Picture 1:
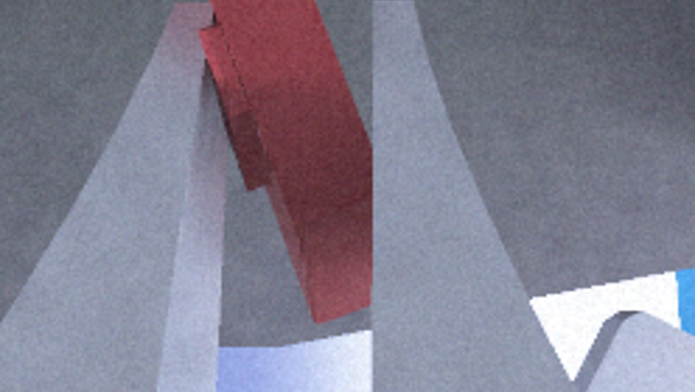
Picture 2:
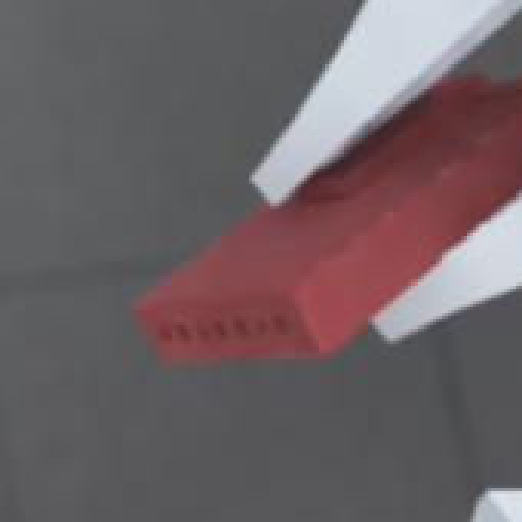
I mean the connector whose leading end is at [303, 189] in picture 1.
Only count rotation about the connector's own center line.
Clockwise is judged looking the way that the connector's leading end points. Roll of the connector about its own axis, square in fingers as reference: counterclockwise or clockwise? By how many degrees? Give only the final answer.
Counterclockwise, 20.0°
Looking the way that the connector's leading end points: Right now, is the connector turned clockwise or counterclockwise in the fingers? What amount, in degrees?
Counterclockwise, 20.0°
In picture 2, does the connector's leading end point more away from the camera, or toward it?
Toward
